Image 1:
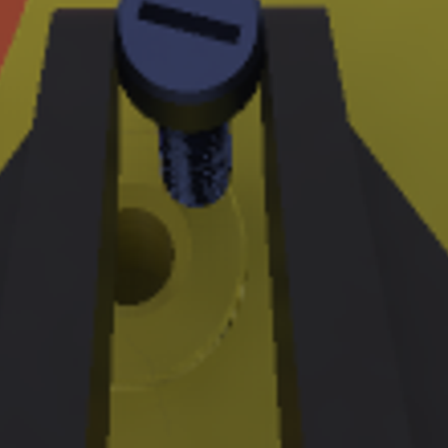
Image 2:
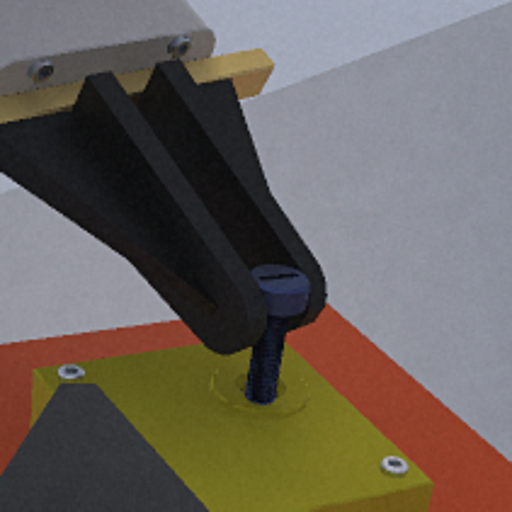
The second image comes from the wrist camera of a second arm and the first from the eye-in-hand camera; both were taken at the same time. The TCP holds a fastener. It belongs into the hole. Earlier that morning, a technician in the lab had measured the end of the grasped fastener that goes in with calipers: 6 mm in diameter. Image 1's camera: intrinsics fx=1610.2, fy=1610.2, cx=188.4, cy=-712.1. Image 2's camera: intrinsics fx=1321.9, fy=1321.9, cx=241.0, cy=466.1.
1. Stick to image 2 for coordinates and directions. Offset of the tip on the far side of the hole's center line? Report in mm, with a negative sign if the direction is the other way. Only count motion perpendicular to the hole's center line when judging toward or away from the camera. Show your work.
Image 2: tip at (259, 397), hole at (260, 385)
Image 1: tip at (196, 172), hole at (128, 248)
Let g be the gap along the axis, d the offset away from image 2's camera, and s the offset to the right in image 2
s ≈ 0.3 mm
In image 2 it looks -2.3 mm out along the axis: 0.87 g + 0.5 d = -2.3
In image 1 it looks 6.3 mm across the axis (right is positive): -0.84 d - 0.54 s = 6.3
Solving: g = 1.8 mm, d = -7.7 mm
=> -7.7
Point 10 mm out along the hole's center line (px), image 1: (123, 195)
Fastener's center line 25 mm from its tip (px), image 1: (188, 23)
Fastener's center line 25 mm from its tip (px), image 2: (279, 277)
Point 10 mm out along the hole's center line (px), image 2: (267, 340)
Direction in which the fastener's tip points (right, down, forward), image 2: [-0.13, 0.83, 0.54]
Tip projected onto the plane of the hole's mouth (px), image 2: (258, 405)
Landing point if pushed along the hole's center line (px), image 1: (197, 181)
